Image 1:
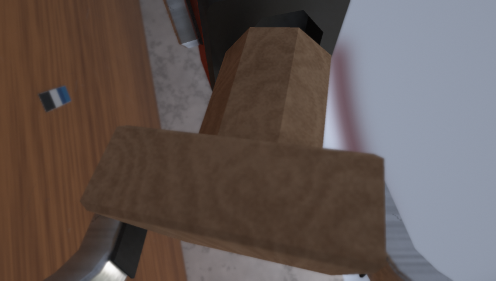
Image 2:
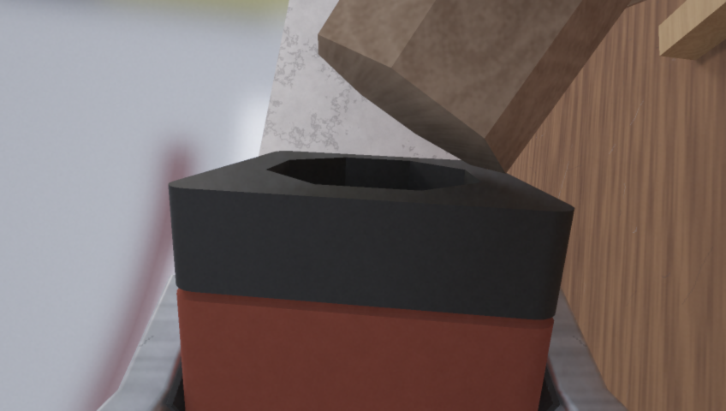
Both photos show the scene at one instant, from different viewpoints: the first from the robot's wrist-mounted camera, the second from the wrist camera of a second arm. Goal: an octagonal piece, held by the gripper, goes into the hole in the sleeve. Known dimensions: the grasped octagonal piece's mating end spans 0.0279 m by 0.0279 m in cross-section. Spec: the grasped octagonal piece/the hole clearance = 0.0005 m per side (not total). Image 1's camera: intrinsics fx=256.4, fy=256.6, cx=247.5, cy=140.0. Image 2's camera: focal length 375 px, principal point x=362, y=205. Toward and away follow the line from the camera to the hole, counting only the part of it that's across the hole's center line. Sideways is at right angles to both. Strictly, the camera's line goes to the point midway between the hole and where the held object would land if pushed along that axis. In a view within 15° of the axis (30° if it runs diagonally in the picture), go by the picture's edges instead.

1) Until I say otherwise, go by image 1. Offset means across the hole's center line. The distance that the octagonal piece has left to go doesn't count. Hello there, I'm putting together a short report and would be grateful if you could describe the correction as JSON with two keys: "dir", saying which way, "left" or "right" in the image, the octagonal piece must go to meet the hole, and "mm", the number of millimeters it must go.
{"dir": "right", "mm": 1.7}
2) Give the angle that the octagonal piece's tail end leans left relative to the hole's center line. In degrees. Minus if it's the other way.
+31
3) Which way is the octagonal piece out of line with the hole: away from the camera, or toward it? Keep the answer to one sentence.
It is out of line toward the camera.
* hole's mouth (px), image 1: x=277, y=58
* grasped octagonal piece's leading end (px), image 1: x=277, y=69
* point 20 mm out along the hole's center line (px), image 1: x=305, y=103
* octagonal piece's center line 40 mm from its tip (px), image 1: x=247, y=210
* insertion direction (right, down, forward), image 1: [-0.33, -0.79, 0.52]
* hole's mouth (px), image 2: x=373, y=169
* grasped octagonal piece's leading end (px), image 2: x=406, y=110
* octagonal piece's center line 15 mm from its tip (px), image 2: x=473, y=11
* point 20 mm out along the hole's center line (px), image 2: x=381, y=23
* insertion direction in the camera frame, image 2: [-0.05, 0.97, 0.23]
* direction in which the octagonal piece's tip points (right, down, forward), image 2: [-0.56, 0.82, 0.11]
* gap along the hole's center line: 8.6 mm
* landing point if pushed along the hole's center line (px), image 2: x=402, y=175
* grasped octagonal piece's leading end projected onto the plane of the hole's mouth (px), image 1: x=266, y=50
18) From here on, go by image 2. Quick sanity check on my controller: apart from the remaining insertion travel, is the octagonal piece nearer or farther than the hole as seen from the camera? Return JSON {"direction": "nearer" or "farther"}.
{"direction": "nearer"}
